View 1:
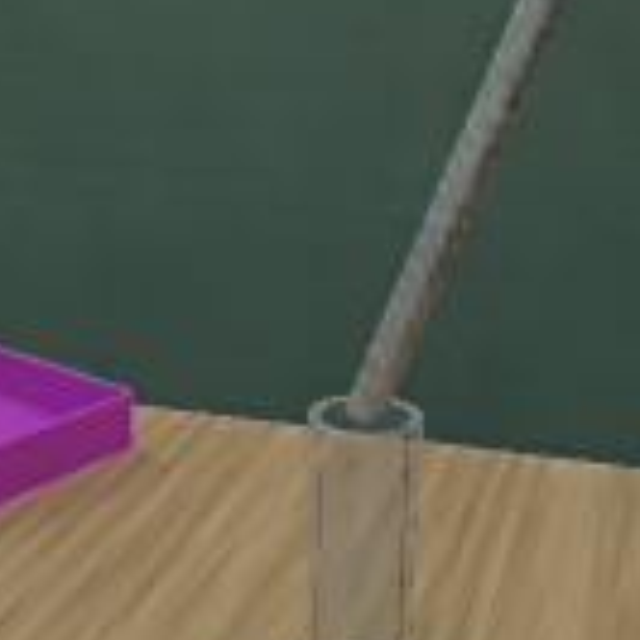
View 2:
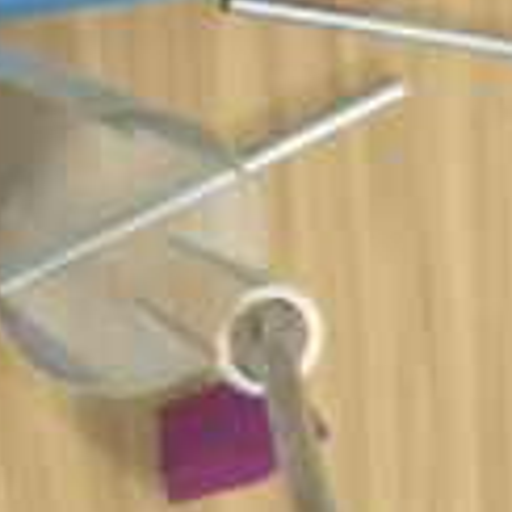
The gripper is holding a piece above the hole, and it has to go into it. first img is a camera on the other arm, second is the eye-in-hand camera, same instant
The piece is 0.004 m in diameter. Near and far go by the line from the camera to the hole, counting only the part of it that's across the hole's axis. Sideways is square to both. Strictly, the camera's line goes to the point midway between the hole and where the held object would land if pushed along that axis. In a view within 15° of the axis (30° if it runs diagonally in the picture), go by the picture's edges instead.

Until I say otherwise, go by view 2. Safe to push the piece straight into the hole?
No. Tilt the piece's back end 16° toward the top of the picture and 12° further from the camera, pivoting on its tip. Then guide it straight in.
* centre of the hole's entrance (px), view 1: (365, 415)
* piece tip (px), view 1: (362, 414)
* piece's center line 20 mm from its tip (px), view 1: (437, 242)
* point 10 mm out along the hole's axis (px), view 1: (368, 325)
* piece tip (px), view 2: (270, 327)
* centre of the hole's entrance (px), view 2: (269, 340)
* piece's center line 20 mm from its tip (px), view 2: (288, 404)
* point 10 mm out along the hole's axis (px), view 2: (309, 365)
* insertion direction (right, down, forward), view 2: [-0.48, -0.25, 0.84]
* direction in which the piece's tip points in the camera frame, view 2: [-0.16, -0.37, 0.91]
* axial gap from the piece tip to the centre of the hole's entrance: 0.8 mm
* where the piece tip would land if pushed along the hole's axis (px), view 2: (267, 325)
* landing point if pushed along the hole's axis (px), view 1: (362, 421)

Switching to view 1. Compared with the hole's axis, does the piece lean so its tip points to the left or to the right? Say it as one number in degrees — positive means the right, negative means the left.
-20
